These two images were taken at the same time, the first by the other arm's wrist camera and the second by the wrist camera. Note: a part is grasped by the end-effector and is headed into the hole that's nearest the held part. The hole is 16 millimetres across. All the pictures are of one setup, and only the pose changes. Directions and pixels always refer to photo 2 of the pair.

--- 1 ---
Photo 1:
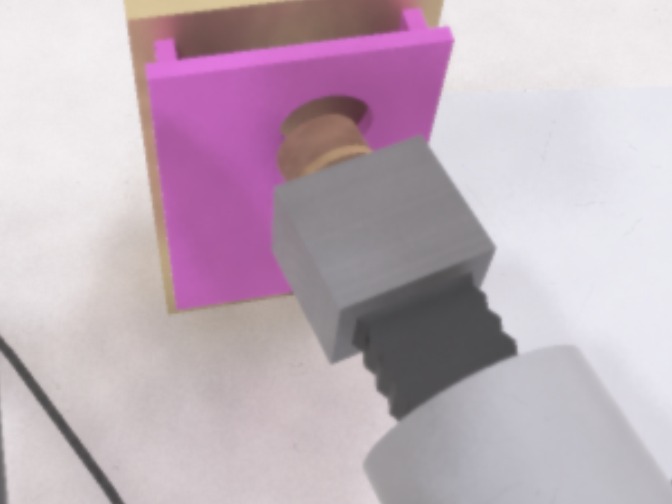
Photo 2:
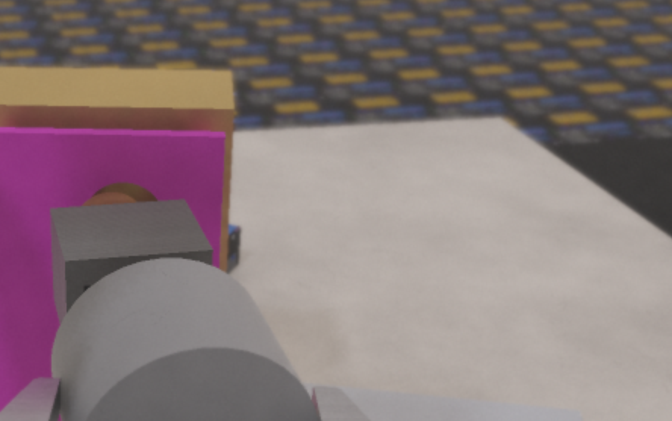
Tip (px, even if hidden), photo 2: (109, 225)

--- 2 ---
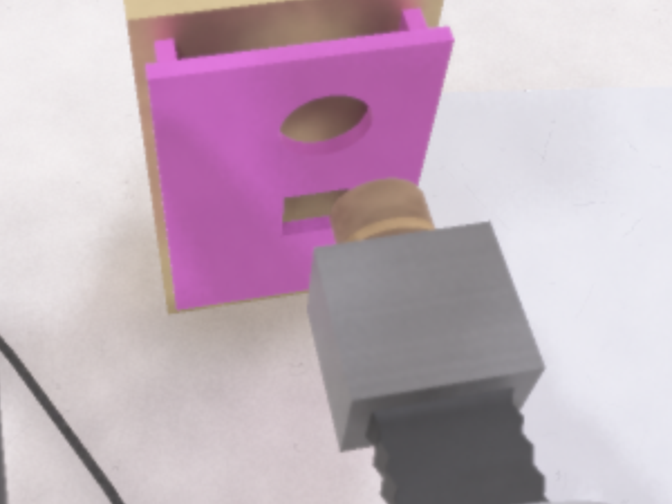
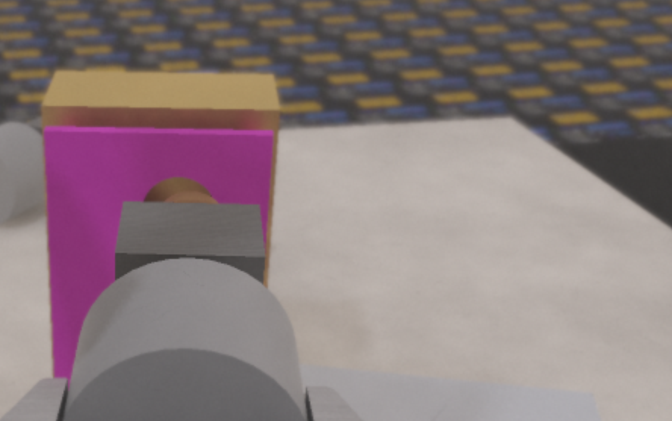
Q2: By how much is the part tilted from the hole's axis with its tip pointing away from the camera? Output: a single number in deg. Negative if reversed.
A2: 0
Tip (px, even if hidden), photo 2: (190, 224)
